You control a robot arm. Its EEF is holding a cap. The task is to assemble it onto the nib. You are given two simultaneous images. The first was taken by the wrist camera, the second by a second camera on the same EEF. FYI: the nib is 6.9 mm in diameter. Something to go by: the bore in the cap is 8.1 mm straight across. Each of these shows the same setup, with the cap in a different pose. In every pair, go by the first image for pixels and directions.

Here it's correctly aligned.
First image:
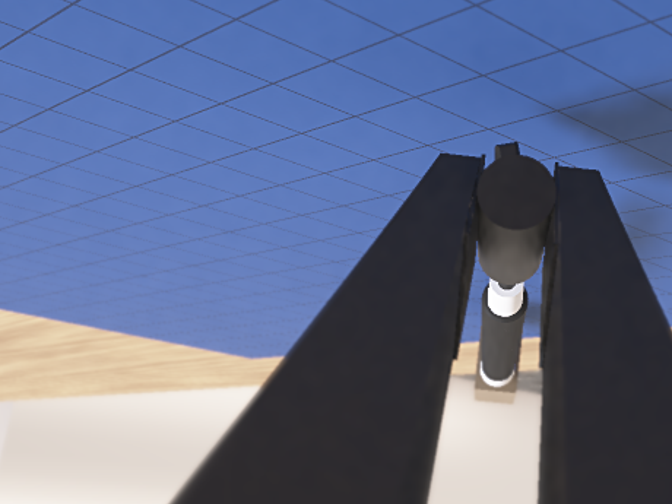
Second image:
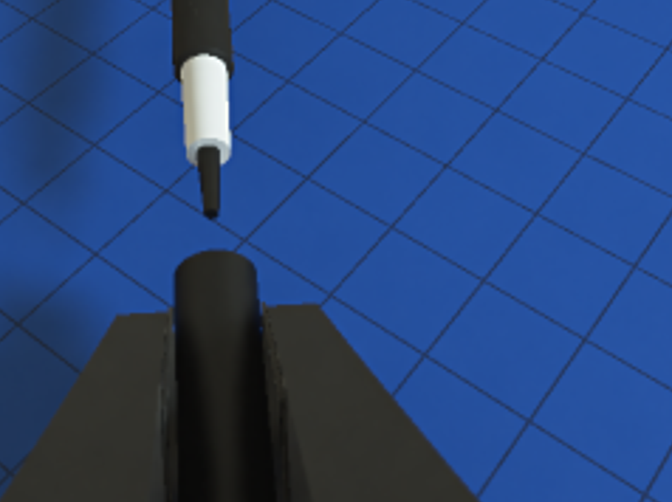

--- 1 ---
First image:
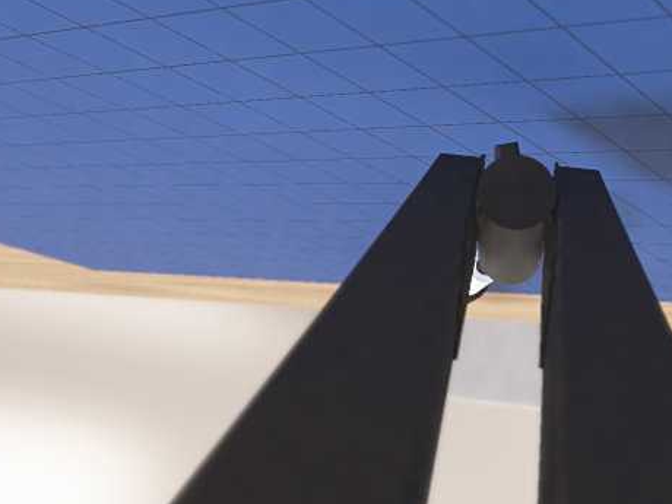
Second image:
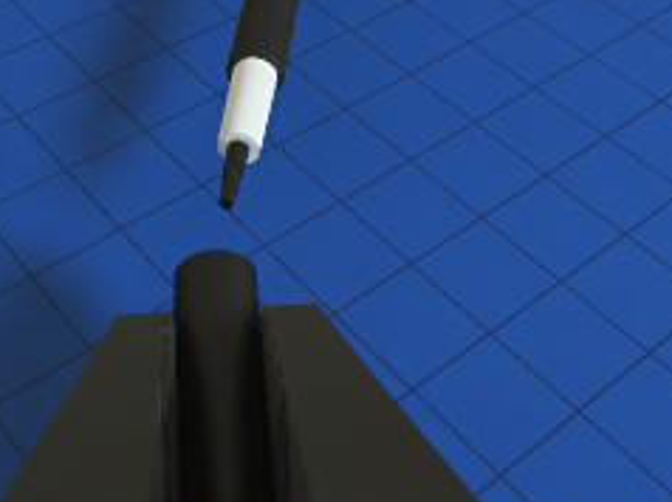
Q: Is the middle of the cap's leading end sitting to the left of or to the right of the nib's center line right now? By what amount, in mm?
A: left, 1.1 mm

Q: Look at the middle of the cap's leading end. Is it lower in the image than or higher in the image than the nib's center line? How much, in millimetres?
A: lower, 1.5 mm

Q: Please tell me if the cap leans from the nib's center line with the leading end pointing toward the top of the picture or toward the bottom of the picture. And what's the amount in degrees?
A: down, 4.6 degrees
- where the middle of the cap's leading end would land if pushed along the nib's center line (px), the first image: (492, 265)

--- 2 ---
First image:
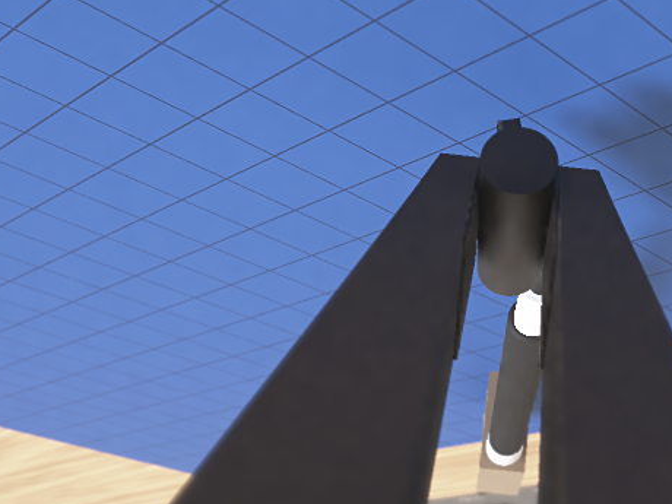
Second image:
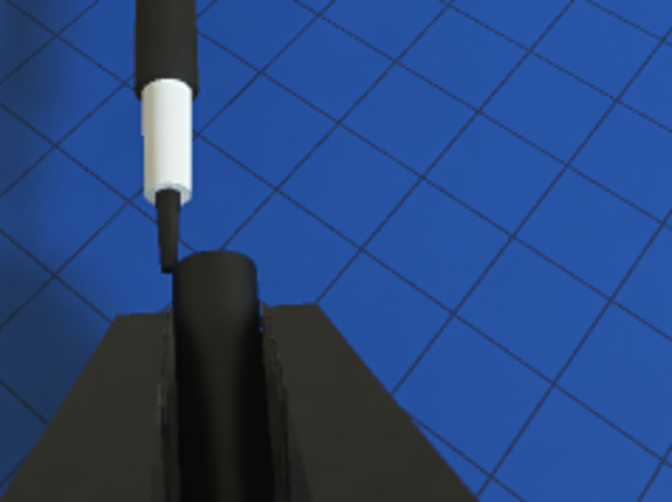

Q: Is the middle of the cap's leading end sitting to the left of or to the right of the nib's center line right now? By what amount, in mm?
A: left, 5.6 mm

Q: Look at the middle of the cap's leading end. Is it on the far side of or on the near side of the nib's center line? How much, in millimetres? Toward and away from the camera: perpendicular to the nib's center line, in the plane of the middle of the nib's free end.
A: near side, 2.7 mm

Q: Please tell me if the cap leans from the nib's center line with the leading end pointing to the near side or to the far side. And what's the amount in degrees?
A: near side, 1.8 degrees
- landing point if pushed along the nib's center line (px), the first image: (508, 269)

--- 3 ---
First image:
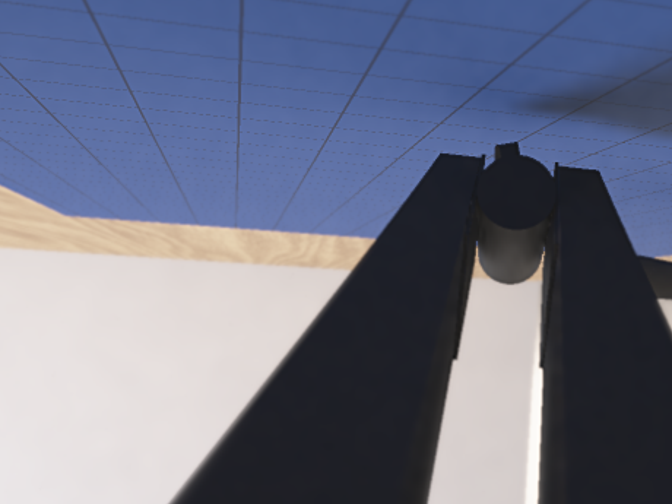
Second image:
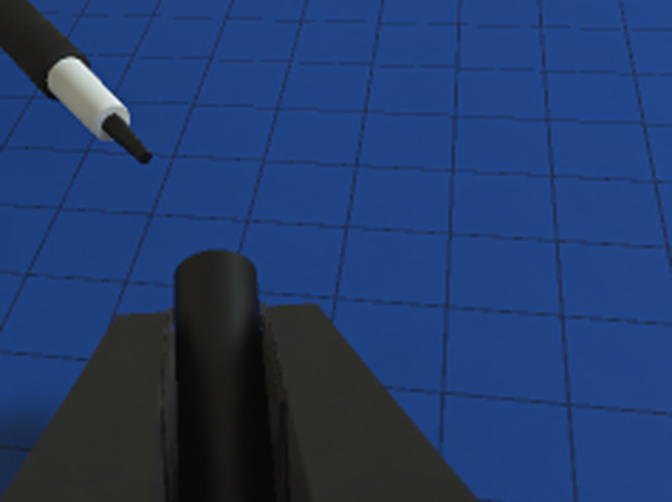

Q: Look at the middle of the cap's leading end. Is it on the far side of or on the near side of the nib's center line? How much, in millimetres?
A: near side, 4.5 mm

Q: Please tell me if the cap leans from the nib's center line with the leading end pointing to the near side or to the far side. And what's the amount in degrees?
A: far side, 28.1 degrees
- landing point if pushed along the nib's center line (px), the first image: (579, 264)

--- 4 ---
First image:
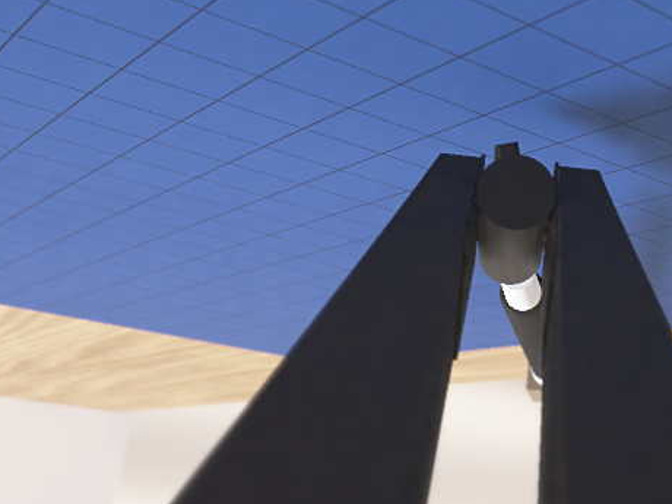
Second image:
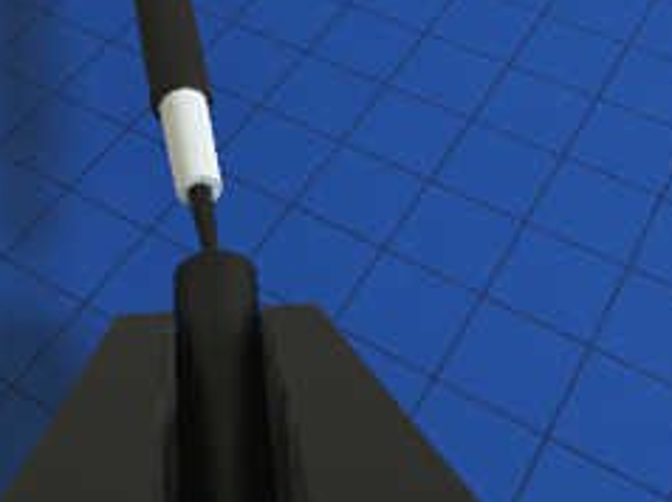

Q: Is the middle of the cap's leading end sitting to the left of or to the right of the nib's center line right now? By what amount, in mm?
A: right, 0.1 mm

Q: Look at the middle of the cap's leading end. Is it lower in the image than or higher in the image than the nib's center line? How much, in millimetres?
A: lower, 0.1 mm

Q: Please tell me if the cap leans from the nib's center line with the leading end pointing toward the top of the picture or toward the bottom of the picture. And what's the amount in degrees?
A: up, 0.4 degrees
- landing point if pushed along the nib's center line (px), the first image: (511, 258)
